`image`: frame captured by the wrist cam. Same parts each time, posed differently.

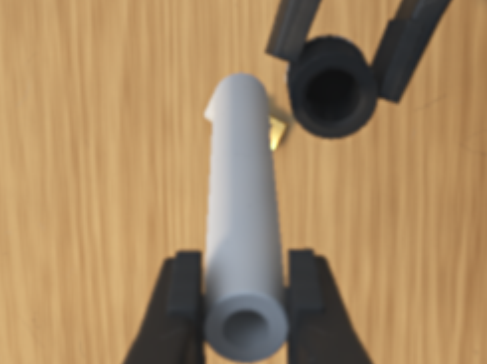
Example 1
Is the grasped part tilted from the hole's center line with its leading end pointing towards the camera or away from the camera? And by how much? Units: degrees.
Towards, 3 degrees
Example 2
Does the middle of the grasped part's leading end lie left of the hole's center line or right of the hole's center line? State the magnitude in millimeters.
Left, 25.9 mm
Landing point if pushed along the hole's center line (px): (241, 98)
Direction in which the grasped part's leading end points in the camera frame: [0.01, -0.49, 0.87]
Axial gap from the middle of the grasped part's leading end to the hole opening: 0.6 mm

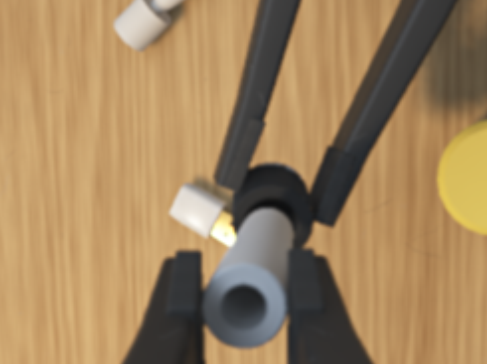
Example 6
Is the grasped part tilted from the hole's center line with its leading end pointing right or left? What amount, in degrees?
Right, 2 degrees
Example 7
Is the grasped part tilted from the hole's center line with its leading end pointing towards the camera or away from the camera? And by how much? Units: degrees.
Away, 16 degrees
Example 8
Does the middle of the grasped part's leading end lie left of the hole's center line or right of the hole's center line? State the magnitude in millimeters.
Left, 1.9 mm
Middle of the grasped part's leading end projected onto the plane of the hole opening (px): (266, 218)
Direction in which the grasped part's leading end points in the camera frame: [0.08, -0.14, 0.99]
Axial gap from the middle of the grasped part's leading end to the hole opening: 12.6 mm

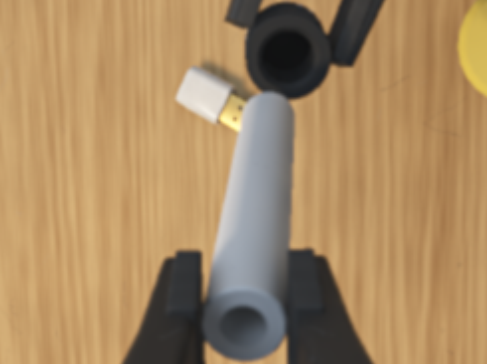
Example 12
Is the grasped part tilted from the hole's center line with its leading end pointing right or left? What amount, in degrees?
Right, 4 degrees
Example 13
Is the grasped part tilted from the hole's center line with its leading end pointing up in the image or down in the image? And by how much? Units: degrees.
Up, 2 degrees
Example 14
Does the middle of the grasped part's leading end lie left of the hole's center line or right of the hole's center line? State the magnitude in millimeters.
Left, 5.8 mm
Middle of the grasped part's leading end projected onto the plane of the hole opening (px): (267, 107)
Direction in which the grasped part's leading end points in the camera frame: [0.08, -0.44, 0.89]
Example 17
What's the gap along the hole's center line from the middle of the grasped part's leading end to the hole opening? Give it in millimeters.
Can't tell exactly when looking along the axis: about 0 to 18 mm. A side view would help.

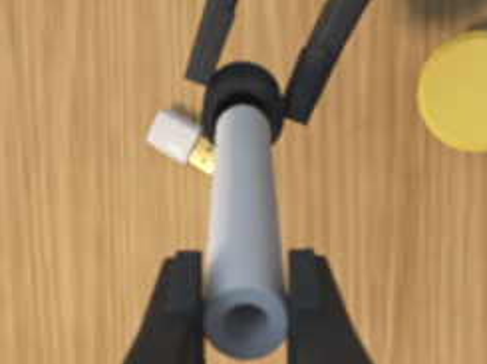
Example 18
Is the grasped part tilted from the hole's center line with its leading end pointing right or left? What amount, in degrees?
0 degrees
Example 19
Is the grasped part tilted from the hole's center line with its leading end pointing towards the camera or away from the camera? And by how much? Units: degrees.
0 degrees
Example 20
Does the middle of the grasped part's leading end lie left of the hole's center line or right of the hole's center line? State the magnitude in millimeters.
0.0 mm
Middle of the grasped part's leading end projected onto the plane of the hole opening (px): (242, 118)
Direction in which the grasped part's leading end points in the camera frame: [0.02, -0.41, 0.91]
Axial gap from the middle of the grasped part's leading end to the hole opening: 13.7 mm

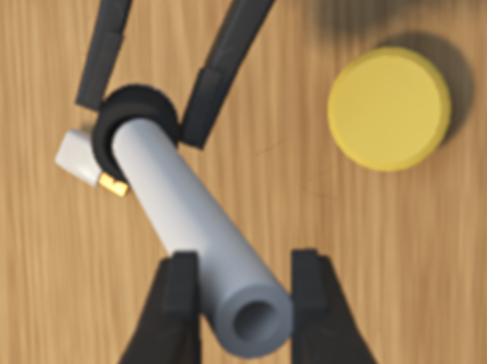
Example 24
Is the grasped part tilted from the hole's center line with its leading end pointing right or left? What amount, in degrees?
Left, 12 degrees
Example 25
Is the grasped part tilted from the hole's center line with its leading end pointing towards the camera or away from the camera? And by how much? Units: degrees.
Away, 4 degrees
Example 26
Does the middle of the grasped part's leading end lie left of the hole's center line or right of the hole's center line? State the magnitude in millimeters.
Right, 1.6 mm
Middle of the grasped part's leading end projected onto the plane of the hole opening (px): (140, 143)
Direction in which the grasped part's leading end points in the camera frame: [-0.24, -0.37, 0.90]
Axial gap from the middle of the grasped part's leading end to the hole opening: 1.8 mm

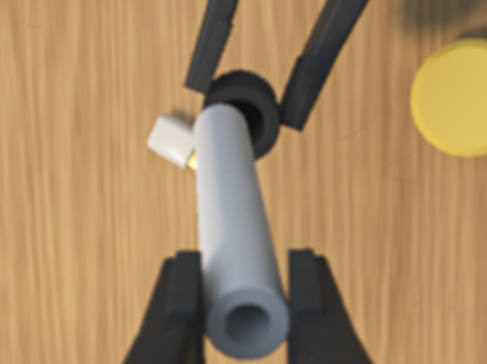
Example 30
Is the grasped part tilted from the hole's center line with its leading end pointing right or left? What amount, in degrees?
Left, 3 degrees
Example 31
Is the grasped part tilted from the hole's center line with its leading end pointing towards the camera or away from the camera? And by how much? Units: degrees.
0 degrees
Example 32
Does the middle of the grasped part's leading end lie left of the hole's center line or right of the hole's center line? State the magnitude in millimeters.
Left, 5.9 mm
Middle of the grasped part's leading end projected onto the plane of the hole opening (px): (221, 109)
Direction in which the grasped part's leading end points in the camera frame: [-0.04, -0.41, 0.91]
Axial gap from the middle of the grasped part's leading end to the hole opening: 23.3 mm

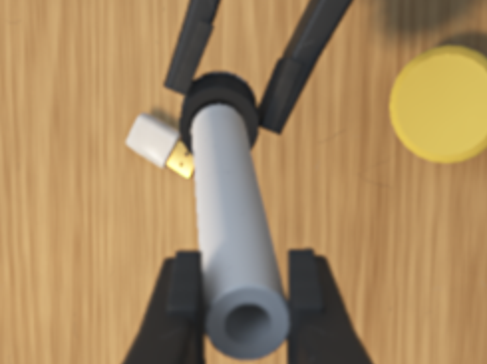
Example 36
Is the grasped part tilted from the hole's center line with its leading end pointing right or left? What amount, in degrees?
Left, 3 degrees
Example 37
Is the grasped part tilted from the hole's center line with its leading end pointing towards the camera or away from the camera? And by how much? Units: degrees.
0 degrees
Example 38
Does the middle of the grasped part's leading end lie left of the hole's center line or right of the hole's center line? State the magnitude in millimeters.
Left, 0.1 mm
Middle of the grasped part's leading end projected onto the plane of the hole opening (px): (219, 110)
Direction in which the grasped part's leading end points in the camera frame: [-0.04, -0.41, 0.91]
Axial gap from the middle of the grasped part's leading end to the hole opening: 22.8 mm

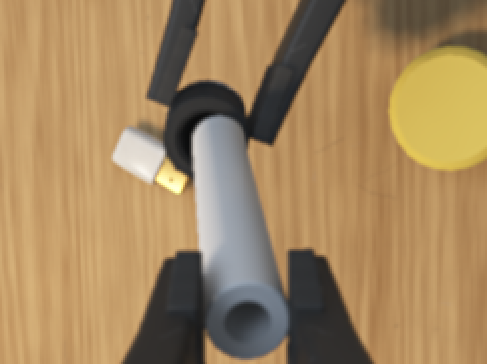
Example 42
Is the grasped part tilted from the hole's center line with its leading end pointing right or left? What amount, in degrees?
Left, 2 degrees
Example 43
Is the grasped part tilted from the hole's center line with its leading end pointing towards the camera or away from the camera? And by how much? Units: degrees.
Away, 1 degree
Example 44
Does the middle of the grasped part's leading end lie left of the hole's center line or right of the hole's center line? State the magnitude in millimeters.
Right, 3.6 mm
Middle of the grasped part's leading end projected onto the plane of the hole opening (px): (218, 142)
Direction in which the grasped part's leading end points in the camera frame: [-0.04, -0.38, 0.92]
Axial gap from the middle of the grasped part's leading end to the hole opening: 0.5 mm
